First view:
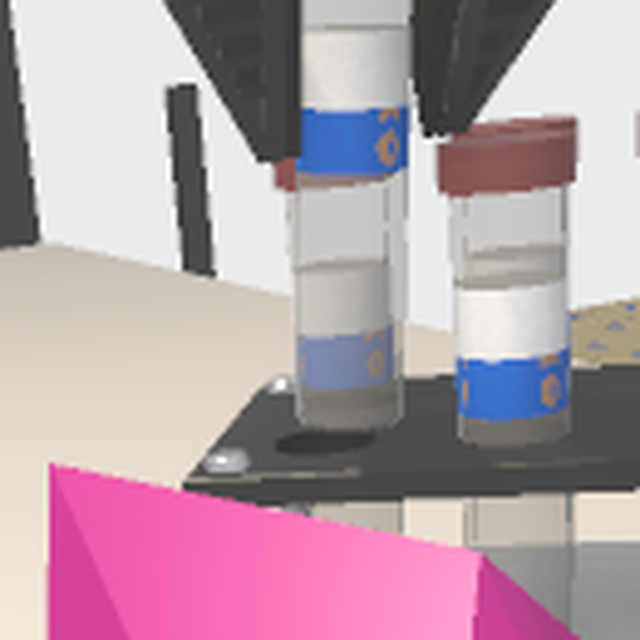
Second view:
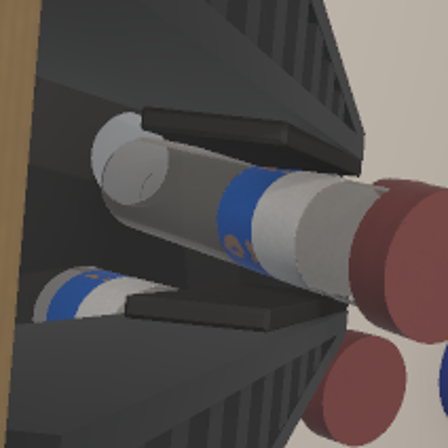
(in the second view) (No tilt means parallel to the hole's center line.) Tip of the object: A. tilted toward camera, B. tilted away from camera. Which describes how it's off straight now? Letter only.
B
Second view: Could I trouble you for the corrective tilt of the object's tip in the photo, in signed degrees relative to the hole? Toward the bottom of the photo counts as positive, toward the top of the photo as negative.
+4°
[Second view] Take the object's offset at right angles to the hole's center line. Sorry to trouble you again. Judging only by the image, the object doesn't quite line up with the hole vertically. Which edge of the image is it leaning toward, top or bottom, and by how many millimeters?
Bottom, 3.8 mm
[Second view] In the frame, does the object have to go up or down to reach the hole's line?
It has to go up in the frame.
